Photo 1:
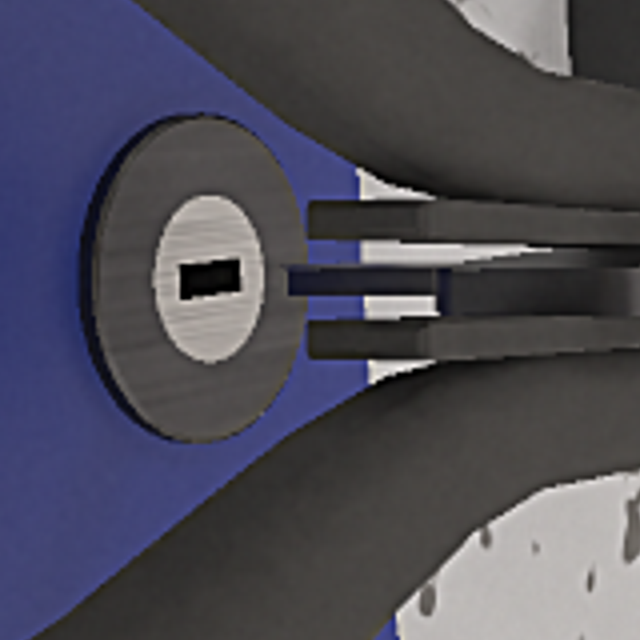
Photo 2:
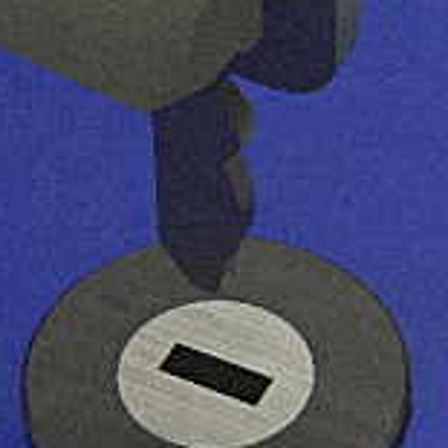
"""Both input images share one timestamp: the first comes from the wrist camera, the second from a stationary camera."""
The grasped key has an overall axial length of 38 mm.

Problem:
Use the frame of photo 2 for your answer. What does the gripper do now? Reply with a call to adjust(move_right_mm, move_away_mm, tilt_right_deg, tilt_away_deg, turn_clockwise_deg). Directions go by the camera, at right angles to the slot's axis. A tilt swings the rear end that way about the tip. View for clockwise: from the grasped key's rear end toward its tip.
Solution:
adjust(0.0, 0.0, 0, 0, 0)
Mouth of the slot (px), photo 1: x=210, y=278
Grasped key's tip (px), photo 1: x=286, y=278
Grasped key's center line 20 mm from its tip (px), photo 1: x=494, y=278
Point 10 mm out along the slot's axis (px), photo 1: x=299, y=278
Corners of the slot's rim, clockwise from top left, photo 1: x=178, y=265, x=239, y=257, x=241, y=291, x=180, y=300
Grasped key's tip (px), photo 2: x=212, y=280
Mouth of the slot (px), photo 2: x=215, y=374
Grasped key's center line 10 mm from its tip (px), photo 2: x=207, y=165
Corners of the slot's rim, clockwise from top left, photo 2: x=176, y=342, x=274, y=379, x=255, y=407, x=157, y=370
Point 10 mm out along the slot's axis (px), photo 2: x=211, y=265
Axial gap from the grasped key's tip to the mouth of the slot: 8.6 mm
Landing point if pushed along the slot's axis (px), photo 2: x=216, y=374
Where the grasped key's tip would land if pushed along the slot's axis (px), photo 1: x=210, y=278
